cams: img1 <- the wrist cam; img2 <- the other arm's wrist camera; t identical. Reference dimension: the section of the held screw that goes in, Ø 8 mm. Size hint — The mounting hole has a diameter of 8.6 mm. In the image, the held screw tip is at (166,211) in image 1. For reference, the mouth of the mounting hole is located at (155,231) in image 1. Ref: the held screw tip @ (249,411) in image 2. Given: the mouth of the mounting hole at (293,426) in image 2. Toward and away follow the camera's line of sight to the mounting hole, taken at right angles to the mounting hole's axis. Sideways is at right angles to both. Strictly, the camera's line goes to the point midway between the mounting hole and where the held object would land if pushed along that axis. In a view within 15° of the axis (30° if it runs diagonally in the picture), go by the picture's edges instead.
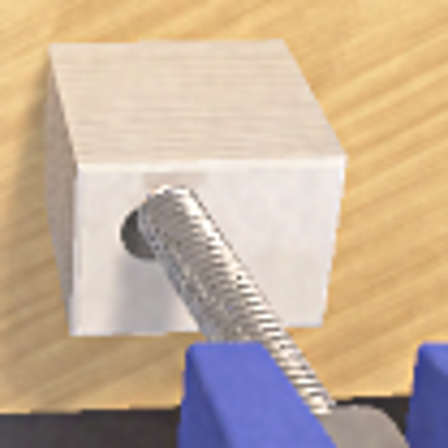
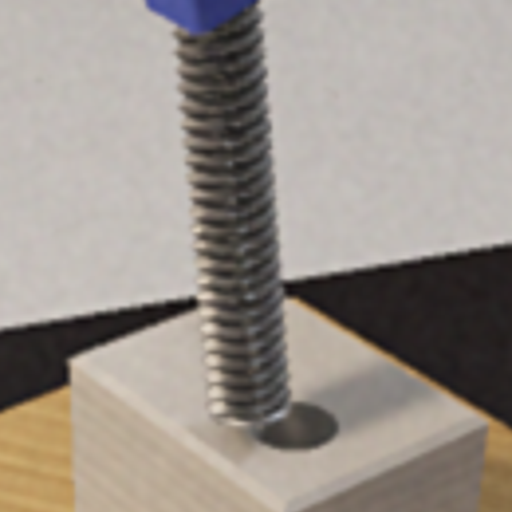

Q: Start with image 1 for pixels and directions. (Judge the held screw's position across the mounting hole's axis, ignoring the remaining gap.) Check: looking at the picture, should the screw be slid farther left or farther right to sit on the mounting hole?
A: Farther left
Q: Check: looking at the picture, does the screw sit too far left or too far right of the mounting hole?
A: Too far right
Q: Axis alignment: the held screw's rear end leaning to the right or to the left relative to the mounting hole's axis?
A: right
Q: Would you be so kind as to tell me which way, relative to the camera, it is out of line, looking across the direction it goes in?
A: Toward the camera
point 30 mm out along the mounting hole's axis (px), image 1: (199,385)
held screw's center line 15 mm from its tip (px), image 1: (212,282)
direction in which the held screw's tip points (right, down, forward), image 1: [-0.18, -0.58, 0.80]
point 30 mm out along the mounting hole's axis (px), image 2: (309,129)
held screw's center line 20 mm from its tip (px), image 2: (232,203)
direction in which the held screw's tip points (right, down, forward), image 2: [0.12, 0.88, 0.47]
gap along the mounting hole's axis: 3.3 mm
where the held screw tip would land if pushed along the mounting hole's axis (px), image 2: (248,441)
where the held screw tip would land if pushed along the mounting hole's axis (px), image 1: (161,196)
